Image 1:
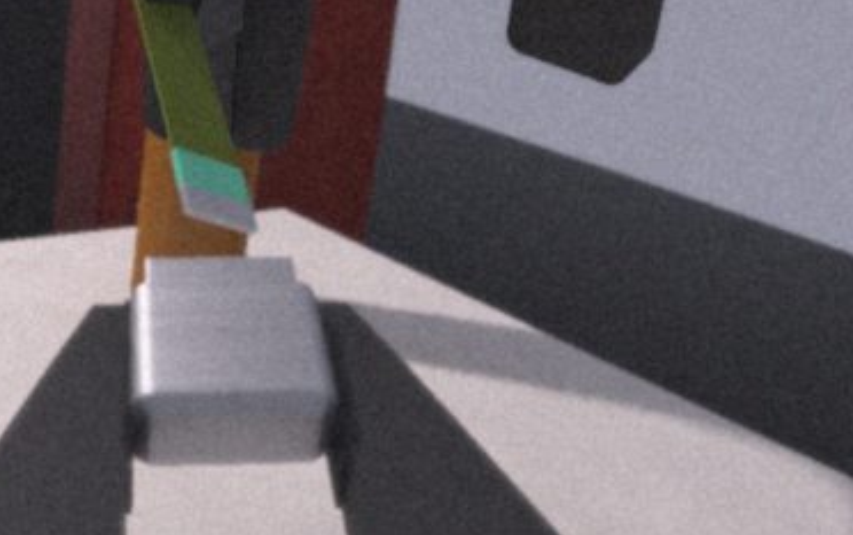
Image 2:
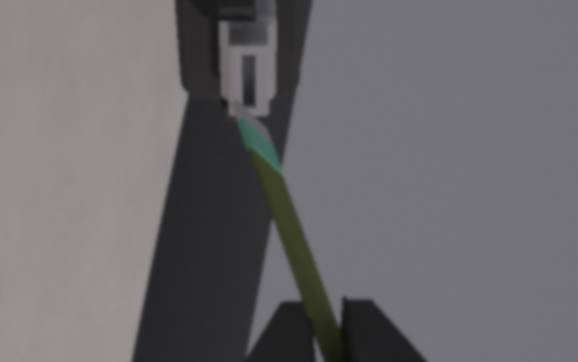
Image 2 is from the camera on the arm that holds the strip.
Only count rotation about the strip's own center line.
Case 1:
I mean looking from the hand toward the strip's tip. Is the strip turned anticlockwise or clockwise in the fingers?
Anticlockwise
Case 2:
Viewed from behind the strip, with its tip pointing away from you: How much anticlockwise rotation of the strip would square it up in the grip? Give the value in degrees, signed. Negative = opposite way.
-29.8
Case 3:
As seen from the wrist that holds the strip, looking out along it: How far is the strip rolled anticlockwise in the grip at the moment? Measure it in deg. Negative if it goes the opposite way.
29.8
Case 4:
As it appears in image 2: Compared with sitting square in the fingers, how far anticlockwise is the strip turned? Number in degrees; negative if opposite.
29.8
